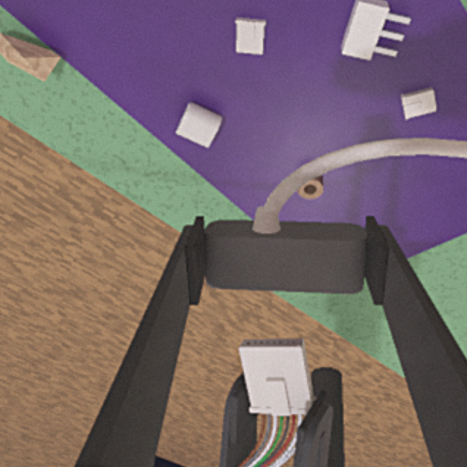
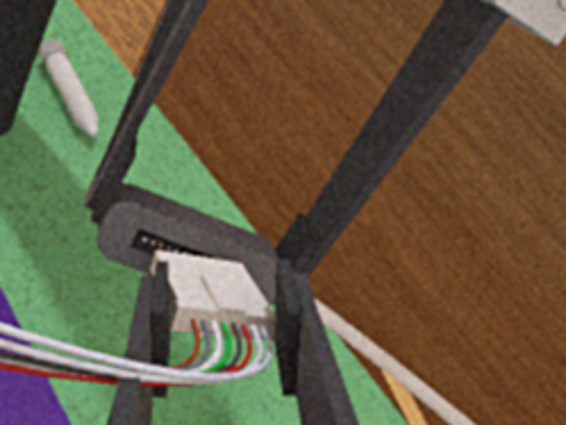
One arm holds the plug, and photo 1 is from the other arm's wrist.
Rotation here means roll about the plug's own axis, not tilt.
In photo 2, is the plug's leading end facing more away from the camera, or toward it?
away
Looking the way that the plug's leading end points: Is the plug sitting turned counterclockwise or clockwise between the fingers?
clockwise
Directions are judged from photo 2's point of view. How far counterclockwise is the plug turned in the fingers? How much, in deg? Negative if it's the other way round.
-17
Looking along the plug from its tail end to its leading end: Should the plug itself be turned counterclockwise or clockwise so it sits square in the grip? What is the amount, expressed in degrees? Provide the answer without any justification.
17° counterclockwise
